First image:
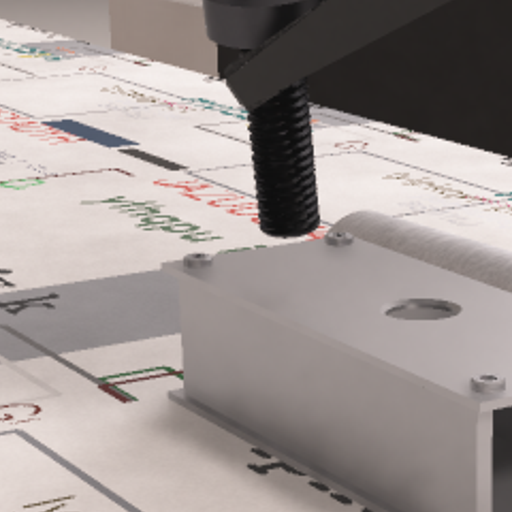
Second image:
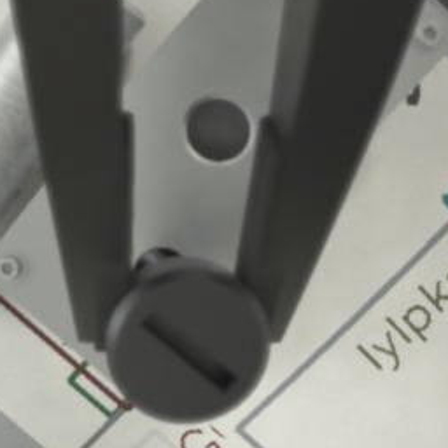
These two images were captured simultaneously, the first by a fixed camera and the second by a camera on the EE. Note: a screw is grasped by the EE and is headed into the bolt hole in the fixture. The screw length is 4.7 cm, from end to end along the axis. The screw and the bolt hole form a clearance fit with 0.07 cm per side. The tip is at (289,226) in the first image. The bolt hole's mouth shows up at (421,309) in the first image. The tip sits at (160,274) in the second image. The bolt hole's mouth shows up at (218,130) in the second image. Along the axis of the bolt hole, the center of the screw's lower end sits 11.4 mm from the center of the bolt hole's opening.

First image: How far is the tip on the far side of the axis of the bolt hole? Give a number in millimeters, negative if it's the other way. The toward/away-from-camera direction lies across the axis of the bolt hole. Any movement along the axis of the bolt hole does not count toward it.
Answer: 18.5
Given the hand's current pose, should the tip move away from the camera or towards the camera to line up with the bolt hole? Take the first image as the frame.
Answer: towards
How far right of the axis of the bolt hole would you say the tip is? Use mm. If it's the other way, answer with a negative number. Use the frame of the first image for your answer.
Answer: -24.2
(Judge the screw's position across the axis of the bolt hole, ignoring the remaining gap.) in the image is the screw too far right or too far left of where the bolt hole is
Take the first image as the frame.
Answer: too far left
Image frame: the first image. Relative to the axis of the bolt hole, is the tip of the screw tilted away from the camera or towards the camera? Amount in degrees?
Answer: 11° away
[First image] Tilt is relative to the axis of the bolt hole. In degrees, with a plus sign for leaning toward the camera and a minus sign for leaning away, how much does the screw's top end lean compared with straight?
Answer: +11°
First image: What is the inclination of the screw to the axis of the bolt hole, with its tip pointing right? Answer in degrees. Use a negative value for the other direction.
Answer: 3
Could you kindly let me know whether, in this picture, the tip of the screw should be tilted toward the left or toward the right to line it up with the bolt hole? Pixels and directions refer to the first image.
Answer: The tip should be tilted toward the left.
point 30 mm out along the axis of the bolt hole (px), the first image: (420,145)
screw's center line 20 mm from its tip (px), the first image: (279,125)
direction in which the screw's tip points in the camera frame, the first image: [0.05, 0.83, 0.56]
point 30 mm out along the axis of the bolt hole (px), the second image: (210,133)
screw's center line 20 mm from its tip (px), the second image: (170,300)
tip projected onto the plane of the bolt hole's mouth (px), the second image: (167,263)
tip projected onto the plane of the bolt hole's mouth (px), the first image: (291,284)
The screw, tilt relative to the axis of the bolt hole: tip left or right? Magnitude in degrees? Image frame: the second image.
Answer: 12° left
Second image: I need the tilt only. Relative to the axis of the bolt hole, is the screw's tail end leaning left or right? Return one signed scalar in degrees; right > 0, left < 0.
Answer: 12
